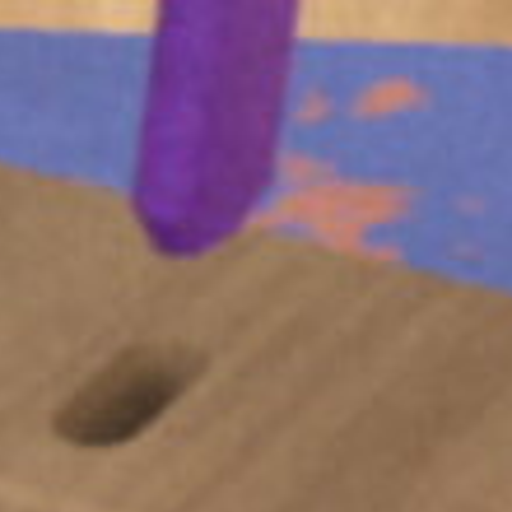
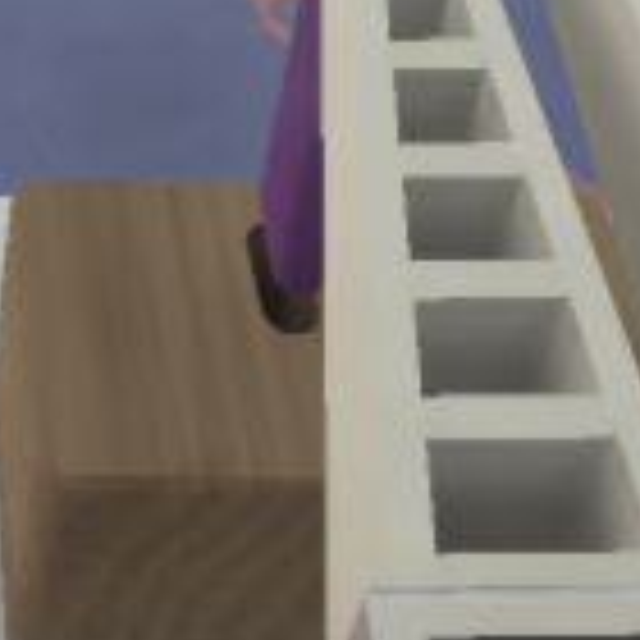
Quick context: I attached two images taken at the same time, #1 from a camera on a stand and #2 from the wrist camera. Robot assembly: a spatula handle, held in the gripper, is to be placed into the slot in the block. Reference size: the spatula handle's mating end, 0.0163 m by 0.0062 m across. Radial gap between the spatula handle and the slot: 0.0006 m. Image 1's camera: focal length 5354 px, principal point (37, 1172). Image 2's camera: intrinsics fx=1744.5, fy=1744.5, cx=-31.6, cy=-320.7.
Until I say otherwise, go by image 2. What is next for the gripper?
Swing the spatula handle's upper end 10.2° away from the viewer, pivoting on its leading end. Shift the spatula handle 6.4 mm away from the viewer. Then push it straight in.
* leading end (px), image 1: (194, 238)
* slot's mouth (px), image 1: (129, 392)
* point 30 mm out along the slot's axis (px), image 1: (126, 35)
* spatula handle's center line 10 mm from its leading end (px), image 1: (213, 114)
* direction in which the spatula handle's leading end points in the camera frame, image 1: [-0.12, 0.84, 0.53]
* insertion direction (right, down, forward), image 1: [0.02, 0.78, 0.62]
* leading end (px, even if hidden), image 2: (287, 252)
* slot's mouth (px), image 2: (282, 276)
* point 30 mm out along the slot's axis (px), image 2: (324, 101)
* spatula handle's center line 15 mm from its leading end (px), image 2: (304, 180)
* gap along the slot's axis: 11.1 mm
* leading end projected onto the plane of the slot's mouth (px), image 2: (272, 315)
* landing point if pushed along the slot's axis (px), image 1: (194, 366)
